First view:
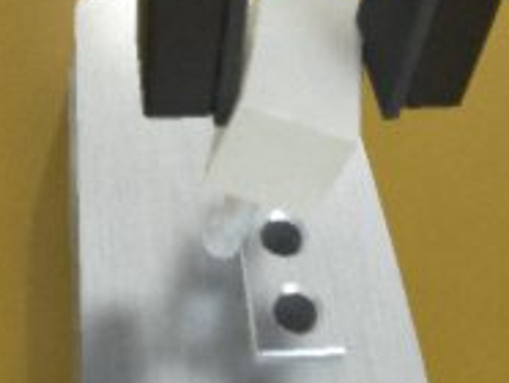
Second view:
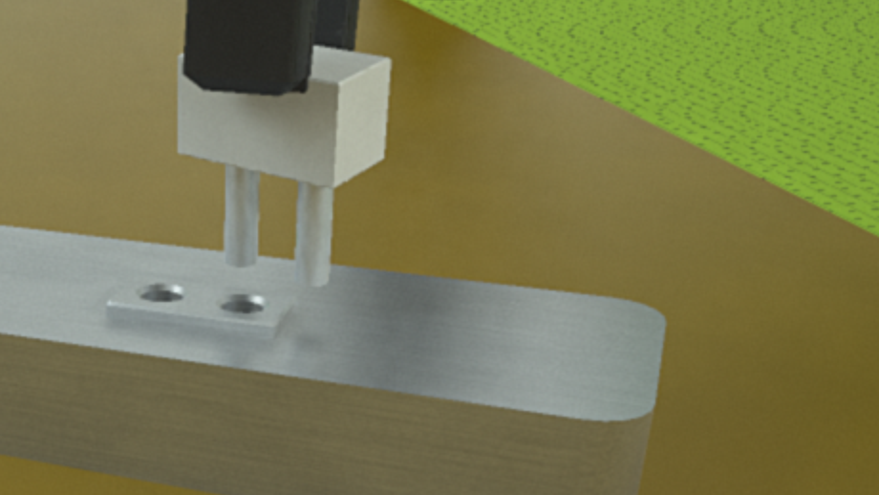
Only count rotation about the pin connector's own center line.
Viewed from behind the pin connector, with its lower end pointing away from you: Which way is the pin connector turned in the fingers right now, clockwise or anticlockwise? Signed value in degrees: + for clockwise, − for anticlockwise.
17
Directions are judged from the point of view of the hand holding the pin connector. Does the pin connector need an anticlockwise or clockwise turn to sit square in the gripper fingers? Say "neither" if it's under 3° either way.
anticlockwise
